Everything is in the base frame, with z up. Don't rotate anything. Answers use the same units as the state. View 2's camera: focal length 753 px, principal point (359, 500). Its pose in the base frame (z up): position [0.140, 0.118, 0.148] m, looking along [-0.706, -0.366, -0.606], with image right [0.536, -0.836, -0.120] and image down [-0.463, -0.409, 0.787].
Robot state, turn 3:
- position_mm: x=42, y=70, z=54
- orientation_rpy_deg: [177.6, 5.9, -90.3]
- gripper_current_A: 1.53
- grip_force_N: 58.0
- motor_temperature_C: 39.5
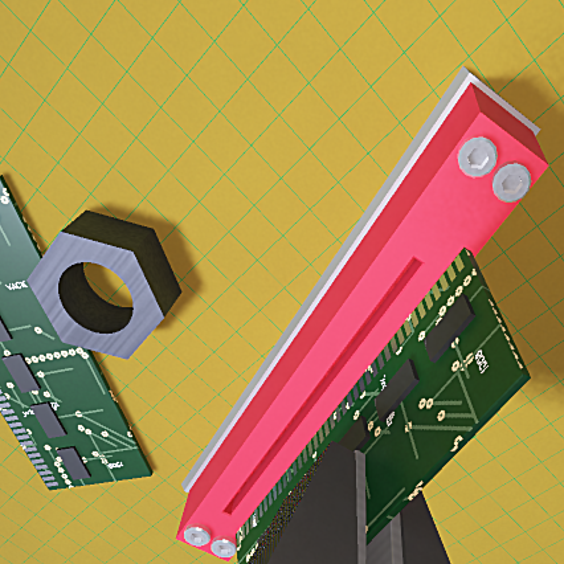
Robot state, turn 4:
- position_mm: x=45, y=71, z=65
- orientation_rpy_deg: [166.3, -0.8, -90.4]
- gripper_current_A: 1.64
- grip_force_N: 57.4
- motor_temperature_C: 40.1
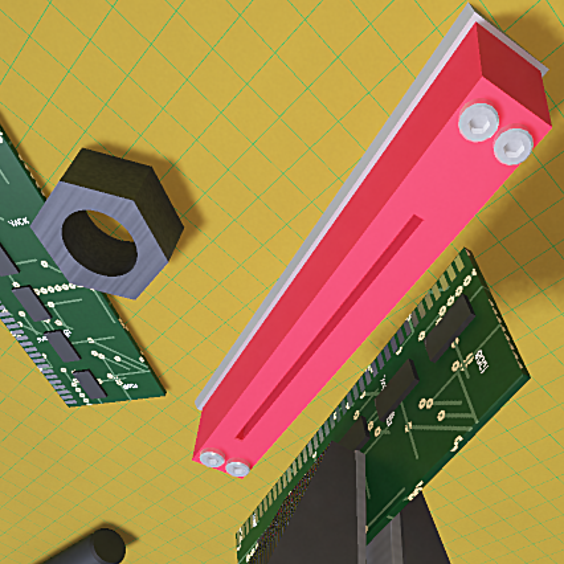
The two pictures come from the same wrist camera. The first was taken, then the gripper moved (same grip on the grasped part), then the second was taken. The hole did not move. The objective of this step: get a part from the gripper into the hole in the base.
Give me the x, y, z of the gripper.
x=45, y=71, z=65
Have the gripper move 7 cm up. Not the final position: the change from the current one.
x=0, y=0, z=70
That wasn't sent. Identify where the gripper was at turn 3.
x=42, y=70, z=54
